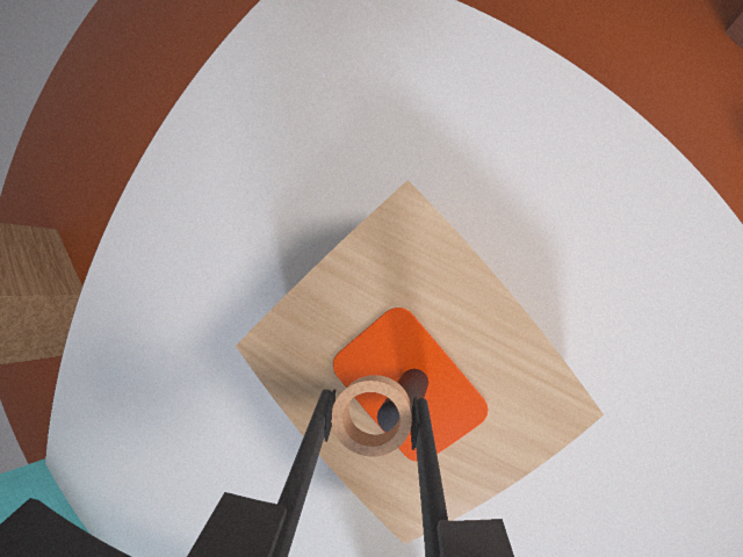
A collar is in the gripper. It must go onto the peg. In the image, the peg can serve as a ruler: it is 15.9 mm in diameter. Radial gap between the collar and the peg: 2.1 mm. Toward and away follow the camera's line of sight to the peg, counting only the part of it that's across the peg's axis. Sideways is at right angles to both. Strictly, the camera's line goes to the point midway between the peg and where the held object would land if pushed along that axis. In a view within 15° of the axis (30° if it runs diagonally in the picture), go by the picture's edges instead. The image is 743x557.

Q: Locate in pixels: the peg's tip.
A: (396, 418)
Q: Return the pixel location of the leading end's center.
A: (374, 410)
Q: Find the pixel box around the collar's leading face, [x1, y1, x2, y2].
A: [339, 375, 411, 443]
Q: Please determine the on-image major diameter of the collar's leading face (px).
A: 72 px
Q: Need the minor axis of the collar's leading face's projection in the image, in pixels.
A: 68 px
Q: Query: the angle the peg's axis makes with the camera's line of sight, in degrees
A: 24°
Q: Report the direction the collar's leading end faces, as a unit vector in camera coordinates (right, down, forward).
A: [0.10, 0.14, 0.99]
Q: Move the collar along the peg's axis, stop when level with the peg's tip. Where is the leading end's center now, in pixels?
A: (379, 404)
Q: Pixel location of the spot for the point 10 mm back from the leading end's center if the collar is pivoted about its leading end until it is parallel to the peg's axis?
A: (368, 419)
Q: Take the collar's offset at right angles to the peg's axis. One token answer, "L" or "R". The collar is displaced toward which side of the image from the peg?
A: L
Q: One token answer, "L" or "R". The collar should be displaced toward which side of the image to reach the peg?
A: R
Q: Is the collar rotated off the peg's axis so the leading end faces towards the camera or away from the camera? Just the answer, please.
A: away
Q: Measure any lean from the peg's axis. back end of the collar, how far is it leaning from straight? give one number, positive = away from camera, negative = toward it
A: -11°
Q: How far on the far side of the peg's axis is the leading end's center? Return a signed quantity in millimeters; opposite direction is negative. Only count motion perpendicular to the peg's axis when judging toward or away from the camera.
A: -1.6
